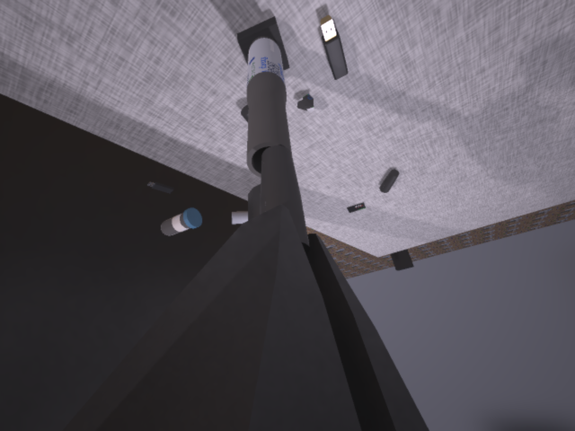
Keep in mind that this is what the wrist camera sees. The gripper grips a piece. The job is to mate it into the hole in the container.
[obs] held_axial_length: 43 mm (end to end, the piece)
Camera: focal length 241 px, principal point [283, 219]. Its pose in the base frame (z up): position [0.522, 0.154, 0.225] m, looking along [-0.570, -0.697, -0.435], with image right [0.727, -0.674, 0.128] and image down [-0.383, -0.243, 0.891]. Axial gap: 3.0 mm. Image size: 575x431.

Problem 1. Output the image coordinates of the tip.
[276, 157]
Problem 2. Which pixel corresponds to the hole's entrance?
[269, 161]
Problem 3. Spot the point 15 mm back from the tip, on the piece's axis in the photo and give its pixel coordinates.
[279, 185]
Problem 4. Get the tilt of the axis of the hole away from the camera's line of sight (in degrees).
39
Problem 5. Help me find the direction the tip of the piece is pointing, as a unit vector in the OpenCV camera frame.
[-0.08, -0.85, 0.52]
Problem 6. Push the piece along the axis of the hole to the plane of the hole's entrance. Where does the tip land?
[276, 152]
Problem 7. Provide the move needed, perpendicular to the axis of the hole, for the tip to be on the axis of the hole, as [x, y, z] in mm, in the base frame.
[-5.5, -1.2, 0.7]
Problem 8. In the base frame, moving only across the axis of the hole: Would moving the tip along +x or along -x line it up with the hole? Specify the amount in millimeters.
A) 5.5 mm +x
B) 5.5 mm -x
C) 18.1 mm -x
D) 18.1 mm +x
B
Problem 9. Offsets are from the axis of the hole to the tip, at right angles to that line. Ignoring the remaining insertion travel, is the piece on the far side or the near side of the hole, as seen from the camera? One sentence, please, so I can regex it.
It is on the near side.
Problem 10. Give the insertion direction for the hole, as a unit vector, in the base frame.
[-0.08, -0.18, -0.98]
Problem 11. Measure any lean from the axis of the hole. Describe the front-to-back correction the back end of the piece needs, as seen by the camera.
Leaning toward the camera
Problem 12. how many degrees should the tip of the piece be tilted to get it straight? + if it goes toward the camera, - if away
-6°
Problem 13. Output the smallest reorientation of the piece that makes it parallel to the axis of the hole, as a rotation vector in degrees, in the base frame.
[-5, 4, 0]
